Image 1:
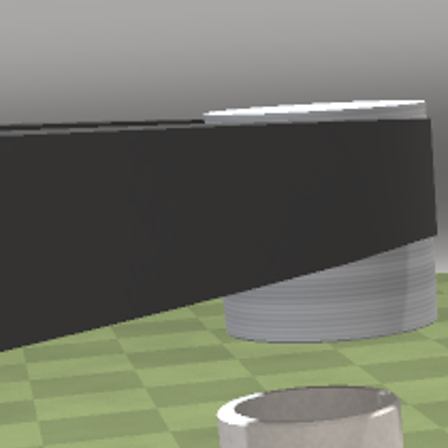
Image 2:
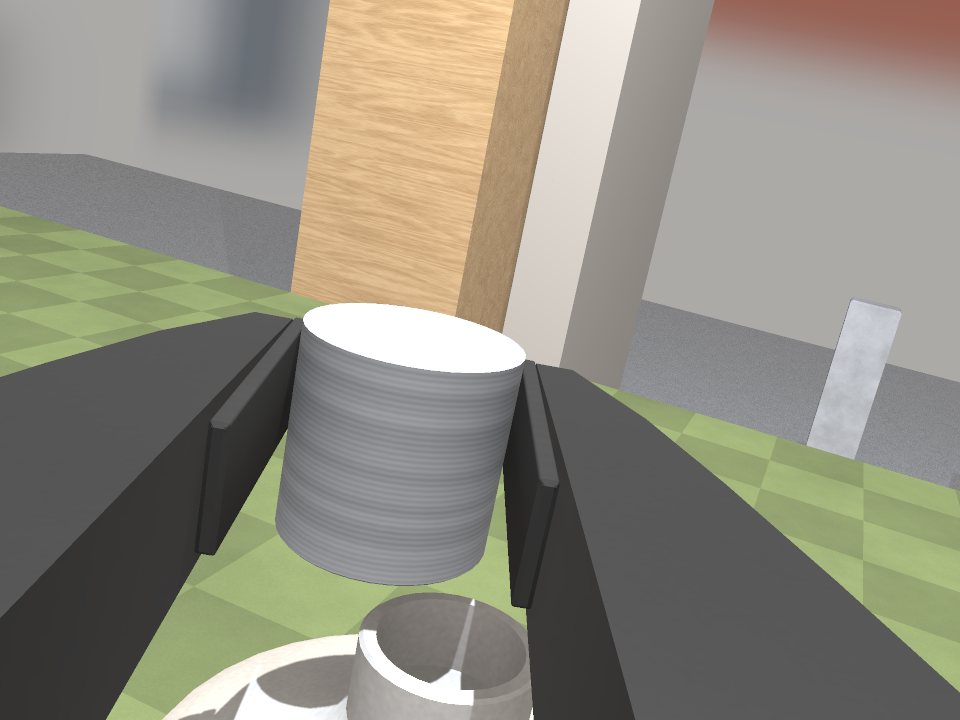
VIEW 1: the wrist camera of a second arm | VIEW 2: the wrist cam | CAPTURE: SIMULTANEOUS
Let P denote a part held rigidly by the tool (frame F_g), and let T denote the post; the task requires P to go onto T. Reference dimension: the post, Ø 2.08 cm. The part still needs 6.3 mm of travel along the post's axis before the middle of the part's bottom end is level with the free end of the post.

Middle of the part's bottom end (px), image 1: [332, 324]
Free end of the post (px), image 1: [308, 403]
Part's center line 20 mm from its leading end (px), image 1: [318, 151]
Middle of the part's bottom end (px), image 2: [381, 530]
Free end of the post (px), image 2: [451, 641]
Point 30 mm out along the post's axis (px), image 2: [503, 390]
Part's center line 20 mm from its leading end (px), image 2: [408, 375]
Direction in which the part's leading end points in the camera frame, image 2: [-0.19, 0.94, 0.27]
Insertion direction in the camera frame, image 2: [-0.19, 0.94, 0.27]
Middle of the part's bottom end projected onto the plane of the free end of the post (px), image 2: [373, 576]
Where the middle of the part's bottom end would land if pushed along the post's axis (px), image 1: [337, 377]
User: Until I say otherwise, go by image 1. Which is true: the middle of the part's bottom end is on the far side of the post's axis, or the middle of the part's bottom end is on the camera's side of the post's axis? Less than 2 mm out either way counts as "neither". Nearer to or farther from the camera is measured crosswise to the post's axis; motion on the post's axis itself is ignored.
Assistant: Far side
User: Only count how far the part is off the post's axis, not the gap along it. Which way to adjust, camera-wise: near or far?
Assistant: Near.
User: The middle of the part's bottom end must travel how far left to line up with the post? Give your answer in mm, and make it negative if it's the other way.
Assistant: 4
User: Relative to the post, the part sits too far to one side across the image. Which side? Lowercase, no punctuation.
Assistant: right
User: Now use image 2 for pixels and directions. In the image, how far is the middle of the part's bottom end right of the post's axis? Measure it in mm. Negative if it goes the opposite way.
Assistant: -10
